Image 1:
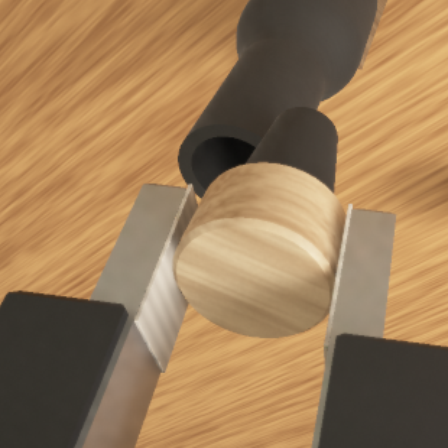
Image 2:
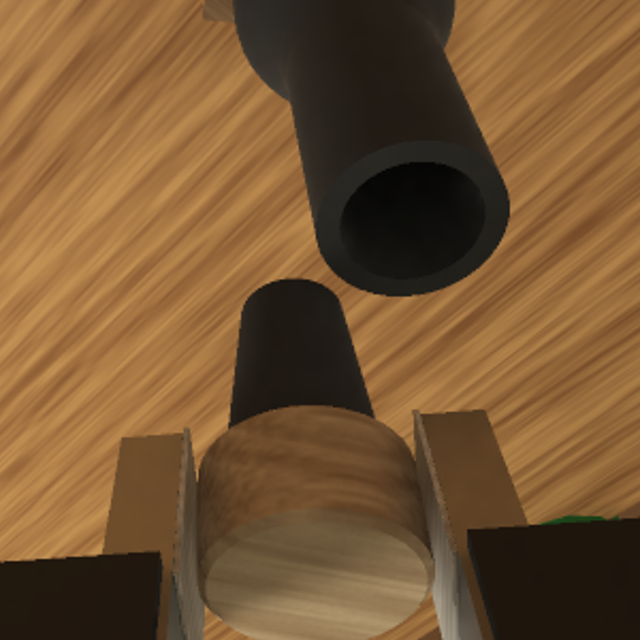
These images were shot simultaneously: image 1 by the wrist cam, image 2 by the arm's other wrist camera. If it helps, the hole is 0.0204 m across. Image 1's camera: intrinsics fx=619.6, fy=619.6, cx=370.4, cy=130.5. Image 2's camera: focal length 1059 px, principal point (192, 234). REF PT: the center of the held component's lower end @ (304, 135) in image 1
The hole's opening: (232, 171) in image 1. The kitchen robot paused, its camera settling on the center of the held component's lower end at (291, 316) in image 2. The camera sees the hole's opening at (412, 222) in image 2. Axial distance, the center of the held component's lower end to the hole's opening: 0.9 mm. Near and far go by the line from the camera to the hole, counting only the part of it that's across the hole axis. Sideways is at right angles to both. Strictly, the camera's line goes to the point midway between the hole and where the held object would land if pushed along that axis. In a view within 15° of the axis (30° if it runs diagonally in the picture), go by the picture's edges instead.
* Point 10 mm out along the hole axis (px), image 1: (218, 198)
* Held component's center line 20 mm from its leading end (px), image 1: (286, 190)
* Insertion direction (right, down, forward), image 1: [0.14, -0.56, 0.82]
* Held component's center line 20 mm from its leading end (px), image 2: (300, 419)
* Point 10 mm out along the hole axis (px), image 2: (426, 267)
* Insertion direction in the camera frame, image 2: [-0.02, -0.60, 0.80]
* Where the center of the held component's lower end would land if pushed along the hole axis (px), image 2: (291, 312)
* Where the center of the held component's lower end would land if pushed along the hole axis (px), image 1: (305, 133)

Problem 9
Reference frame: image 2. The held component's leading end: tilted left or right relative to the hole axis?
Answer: Right

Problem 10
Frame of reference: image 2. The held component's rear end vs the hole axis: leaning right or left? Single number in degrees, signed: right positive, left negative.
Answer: -2

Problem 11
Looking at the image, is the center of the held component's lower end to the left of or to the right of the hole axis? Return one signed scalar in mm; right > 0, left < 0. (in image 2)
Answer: -19.7

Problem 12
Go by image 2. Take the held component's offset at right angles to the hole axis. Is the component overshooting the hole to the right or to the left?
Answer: left

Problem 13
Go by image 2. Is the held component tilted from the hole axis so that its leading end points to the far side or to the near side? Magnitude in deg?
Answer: 2° to the near side

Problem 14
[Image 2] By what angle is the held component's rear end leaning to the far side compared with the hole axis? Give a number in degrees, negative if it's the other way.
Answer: 2

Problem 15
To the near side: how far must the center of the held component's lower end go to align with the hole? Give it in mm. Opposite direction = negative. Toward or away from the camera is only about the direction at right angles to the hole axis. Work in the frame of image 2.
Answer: 11.6

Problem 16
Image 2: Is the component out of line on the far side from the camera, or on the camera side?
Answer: On the far side from the camera, 11.6 mm.
